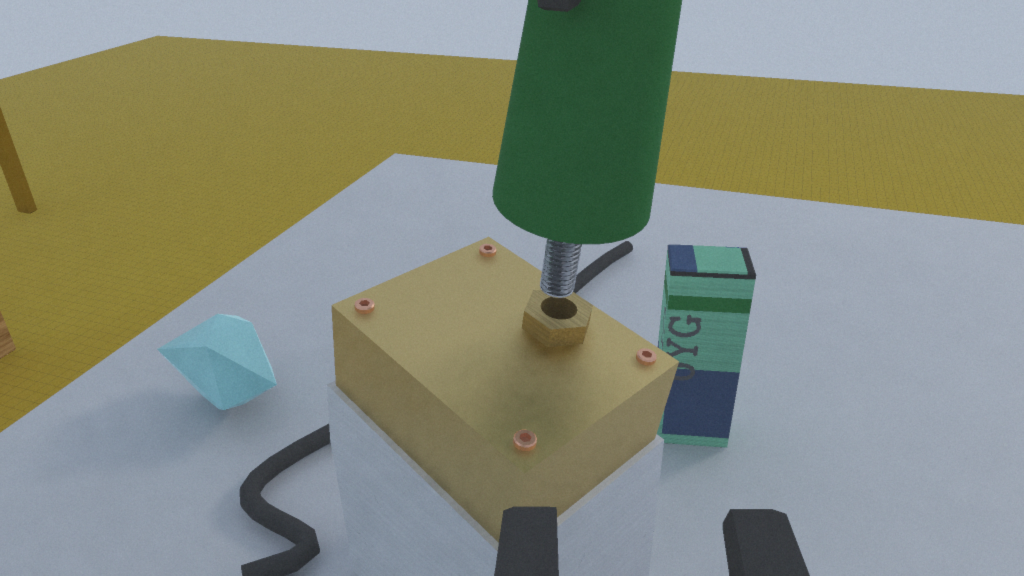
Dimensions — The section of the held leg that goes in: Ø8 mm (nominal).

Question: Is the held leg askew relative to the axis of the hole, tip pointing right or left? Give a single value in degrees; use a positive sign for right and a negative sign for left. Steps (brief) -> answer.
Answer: Tip at (556, 288)
50 mm back along its center line: (592, 76)
If it were straight, that would be at (592, 76)
The difference has a component of 0.0 px right
At about 5.32 px/mm, that's 0.0 / 5.32 = 0.0 mm
Its tail end leans asin(0.0 / 50) = 0° that way
=> 0
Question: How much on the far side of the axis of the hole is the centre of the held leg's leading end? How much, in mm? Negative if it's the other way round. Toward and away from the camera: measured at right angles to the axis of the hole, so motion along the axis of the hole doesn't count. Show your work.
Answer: Tip at (556, 288), hole at (558, 307)
Gap along the axis ≈ 6.0 mm
Pushed straight in, it lands at (553, 308)
Its miss has a component of 2.1 px toward the camera
Scale that way ≈ 2.61 px/mm
Offset = 2.1 / 2.61 = 0.8 mm
=> -0.8
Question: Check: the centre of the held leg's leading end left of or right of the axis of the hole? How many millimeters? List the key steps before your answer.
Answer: Tip at (556, 288), hole at (558, 307)
Gap along the axis ≈ 6.0 mm
Pushed straight in, it lands at (553, 308)
Its miss has a component of 5.6 px left
Scale that way ≈ 4.3 px/mm
Offset = 5.6 / 4.3 = 1.3 mm
=> left, 1.3 mm
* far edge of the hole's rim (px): (560, 296)
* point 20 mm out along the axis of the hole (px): (571, 235)
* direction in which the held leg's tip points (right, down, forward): [-0.10, 0.80, 0.59]
